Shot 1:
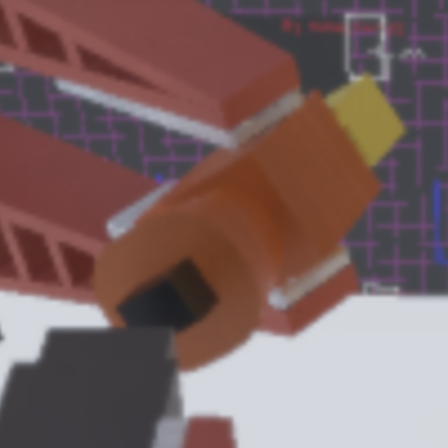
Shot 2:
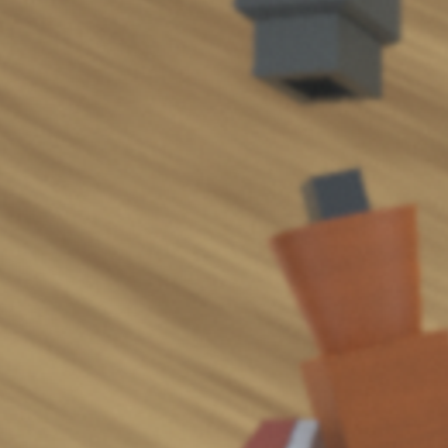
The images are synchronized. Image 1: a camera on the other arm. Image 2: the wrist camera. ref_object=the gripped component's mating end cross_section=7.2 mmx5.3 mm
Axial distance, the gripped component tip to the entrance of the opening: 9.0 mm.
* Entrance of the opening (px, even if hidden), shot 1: (116, 370)
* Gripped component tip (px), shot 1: (156, 315)
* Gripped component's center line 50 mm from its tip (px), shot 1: (326, 138)
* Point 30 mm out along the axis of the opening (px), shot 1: (163, 197)
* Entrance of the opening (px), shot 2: (319, 88)
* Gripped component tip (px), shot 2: (329, 175)
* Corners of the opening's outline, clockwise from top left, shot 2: (278, 80), (328, 76), (358, 95), (310, 99)
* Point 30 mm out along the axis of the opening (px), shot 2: (314, 368)
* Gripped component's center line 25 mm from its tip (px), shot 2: (386, 402)
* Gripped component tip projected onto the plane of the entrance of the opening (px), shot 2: (330, 94)
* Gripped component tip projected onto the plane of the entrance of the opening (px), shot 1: (142, 371)
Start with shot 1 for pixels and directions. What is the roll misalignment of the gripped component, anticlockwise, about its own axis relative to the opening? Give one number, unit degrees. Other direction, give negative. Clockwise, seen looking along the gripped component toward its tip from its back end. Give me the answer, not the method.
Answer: -34.4
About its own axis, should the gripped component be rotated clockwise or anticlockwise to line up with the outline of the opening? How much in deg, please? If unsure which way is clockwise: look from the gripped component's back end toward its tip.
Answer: Anticlockwise, 34.4 deg
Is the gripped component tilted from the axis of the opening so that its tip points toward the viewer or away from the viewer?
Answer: Toward
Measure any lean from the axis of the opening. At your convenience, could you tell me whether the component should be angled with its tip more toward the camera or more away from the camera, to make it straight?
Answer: Away
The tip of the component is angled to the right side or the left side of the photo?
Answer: It is angled to the left side.
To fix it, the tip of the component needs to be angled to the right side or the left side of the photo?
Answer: It needs to be angled to the right side.
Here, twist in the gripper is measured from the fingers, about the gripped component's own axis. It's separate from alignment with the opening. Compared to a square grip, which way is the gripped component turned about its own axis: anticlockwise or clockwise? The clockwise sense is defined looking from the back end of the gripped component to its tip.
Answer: Clockwise
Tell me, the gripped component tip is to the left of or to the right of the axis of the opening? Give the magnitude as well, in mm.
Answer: Right, 2.3 mm
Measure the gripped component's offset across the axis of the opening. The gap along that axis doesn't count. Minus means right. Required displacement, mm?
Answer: 2.3 mm
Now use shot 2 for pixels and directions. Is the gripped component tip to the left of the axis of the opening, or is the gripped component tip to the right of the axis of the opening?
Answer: Right
